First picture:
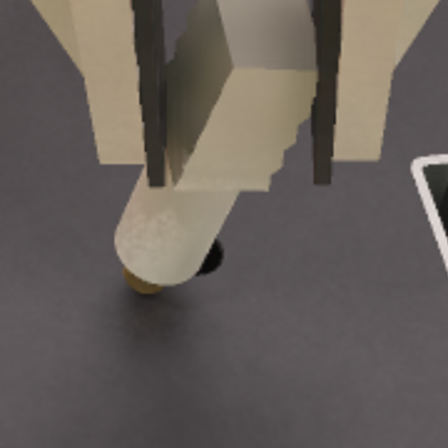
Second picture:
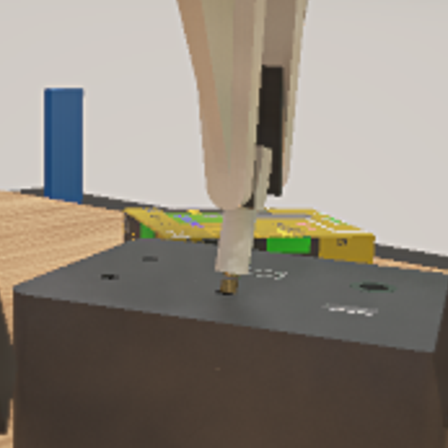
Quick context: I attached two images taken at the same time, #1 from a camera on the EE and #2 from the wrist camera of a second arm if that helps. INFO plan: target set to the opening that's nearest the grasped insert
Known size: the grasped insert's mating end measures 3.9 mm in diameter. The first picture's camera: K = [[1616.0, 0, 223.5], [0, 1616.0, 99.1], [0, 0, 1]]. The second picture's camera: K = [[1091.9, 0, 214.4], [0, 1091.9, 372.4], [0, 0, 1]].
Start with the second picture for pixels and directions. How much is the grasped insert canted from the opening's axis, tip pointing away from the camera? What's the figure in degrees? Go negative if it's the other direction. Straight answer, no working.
-9.9

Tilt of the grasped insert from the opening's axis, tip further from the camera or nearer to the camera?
Nearer

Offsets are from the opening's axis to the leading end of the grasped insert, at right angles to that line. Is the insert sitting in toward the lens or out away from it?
in

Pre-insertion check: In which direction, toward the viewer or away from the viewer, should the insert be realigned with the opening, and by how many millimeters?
Away from the viewer, 5.7 mm

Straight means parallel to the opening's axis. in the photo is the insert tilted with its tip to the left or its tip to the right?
left

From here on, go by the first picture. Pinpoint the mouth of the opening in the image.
(196, 252)

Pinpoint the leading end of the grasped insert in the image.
(144, 275)

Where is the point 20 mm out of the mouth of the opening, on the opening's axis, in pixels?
(219, 108)

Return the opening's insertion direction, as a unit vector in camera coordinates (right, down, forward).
[-0.10, 0.63, 0.77]

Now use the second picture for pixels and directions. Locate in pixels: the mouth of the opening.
(225, 292)

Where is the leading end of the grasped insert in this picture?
(228, 292)

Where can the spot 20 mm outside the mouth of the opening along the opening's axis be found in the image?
(229, 206)

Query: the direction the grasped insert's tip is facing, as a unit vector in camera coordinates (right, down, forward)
[-0.15, 0.98, 0.14]

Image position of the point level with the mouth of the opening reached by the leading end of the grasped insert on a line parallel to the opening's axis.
(228, 298)

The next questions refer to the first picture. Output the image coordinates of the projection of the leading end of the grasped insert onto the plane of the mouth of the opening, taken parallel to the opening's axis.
(143, 284)
